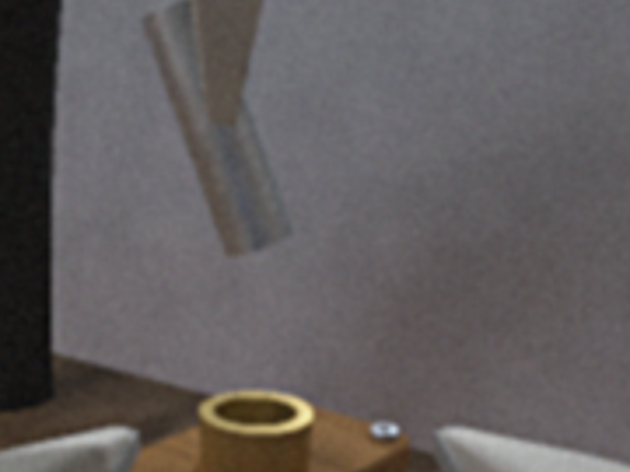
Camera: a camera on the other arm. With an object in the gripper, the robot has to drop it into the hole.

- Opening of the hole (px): [256, 411]
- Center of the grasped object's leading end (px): [260, 244]
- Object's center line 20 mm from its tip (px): [224, 143]
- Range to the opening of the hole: 17.9 cm
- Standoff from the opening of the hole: 28 mm
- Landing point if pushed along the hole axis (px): [254, 387]
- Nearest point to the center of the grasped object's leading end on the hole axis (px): [262, 258]
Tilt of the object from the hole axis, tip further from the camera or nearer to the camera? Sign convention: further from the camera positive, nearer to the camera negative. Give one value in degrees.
-3
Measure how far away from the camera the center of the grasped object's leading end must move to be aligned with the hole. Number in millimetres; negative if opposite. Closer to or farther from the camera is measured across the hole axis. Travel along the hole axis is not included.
-13
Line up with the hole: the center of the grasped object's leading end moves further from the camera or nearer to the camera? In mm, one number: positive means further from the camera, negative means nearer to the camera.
-13
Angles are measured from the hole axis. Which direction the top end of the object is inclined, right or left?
It is inclined to the left.
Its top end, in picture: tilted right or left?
left
